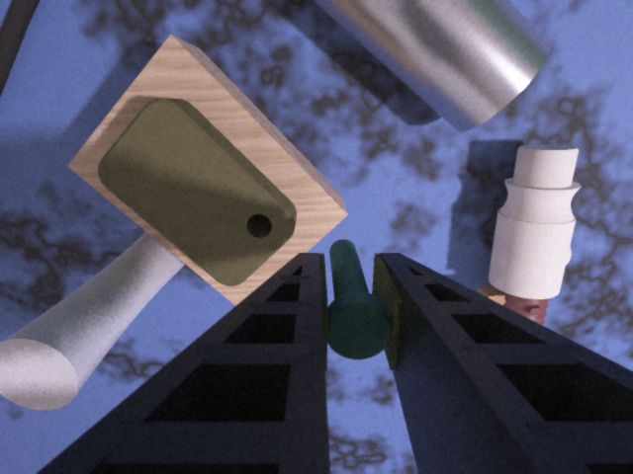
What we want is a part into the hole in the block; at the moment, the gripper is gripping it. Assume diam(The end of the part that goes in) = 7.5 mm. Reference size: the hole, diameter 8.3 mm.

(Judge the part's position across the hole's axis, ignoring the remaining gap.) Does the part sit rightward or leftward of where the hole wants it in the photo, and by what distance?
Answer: Rightward, 25.9 mm
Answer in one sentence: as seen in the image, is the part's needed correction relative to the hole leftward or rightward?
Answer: Its needed correction is leftward.
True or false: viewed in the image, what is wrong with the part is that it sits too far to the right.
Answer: True
